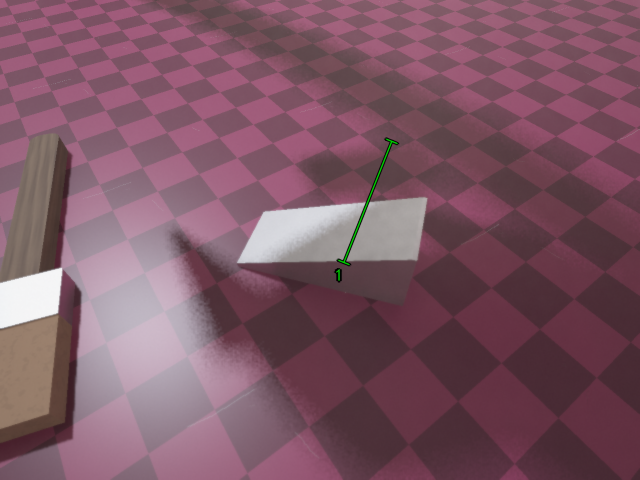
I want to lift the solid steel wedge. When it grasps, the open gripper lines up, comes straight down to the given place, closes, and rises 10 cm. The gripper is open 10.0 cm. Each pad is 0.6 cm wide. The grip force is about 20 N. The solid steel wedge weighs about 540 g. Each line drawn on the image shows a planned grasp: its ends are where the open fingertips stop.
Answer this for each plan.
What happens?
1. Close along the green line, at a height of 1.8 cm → A finger hits the solid steel wedge on the way in.
